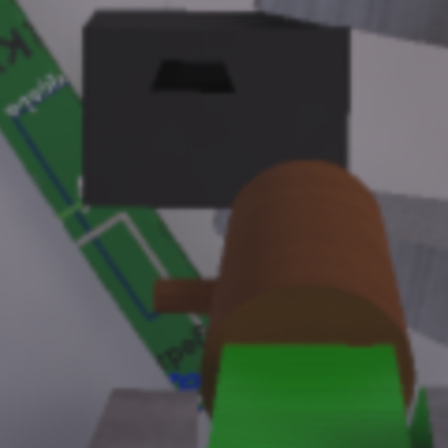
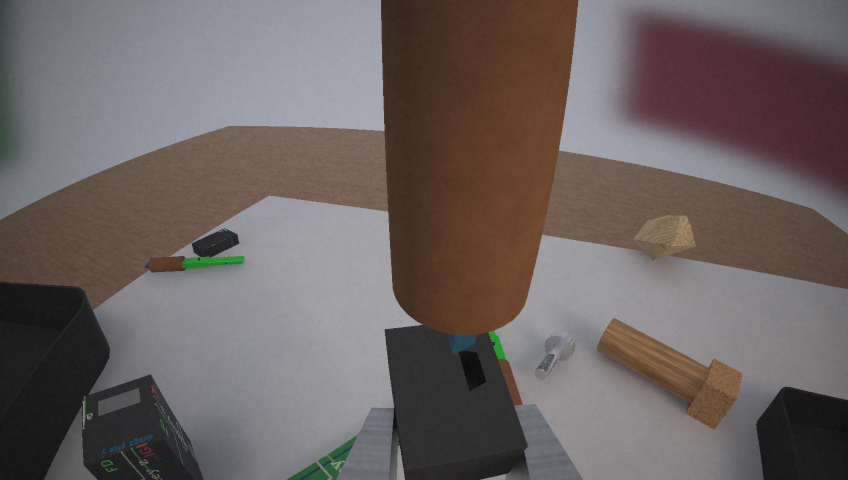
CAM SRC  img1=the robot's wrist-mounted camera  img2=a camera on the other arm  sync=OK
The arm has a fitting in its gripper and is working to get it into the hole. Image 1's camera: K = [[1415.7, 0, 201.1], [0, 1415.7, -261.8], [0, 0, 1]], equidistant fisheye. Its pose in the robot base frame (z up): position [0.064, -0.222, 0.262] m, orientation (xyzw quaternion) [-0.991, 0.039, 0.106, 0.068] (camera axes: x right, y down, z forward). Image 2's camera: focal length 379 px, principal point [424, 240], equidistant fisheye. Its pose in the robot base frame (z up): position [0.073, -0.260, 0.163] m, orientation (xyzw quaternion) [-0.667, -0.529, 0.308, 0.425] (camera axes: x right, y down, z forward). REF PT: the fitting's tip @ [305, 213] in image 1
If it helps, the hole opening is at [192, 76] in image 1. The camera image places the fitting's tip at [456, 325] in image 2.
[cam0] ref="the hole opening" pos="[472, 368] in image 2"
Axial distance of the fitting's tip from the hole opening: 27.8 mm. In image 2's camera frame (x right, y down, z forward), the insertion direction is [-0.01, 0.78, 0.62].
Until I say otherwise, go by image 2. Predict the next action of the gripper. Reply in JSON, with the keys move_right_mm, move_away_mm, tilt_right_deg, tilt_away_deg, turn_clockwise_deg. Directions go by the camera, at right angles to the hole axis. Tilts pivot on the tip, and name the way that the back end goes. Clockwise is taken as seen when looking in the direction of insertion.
{"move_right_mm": 3.2, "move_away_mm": 13.0, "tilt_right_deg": 1, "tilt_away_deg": -2, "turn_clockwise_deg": 0}
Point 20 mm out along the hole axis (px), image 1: [186, 112]
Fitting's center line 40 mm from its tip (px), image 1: [307, 375]
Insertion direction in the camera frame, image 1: [0.02, 0.07, 1.00]
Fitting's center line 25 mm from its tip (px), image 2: [474, 83]
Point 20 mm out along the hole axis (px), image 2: [487, 294]
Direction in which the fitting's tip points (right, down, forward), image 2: [-0.01, 0.81, 0.58]
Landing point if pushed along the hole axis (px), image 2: [442, 428]
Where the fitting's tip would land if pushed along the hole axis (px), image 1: [292, 146]
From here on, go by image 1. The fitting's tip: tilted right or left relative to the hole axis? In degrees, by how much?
Right, 3°
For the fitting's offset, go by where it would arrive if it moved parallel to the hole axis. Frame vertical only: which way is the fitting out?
Toward the bottom
